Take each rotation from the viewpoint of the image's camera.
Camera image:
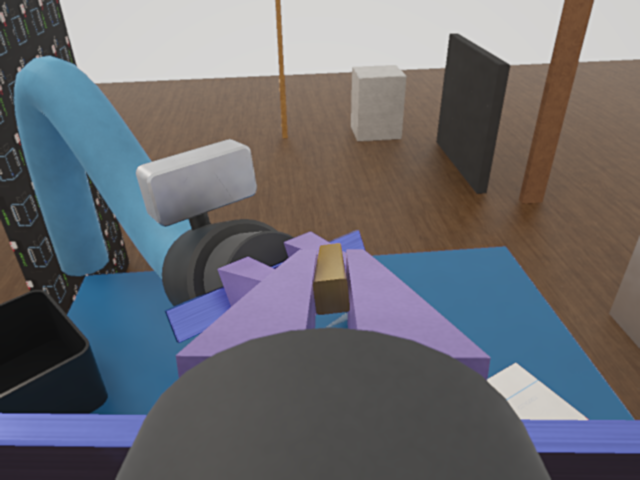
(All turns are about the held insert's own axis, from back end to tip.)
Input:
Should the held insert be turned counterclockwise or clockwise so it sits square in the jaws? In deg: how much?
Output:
Clockwise, 7°
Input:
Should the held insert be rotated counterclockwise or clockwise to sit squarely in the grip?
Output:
Clockwise
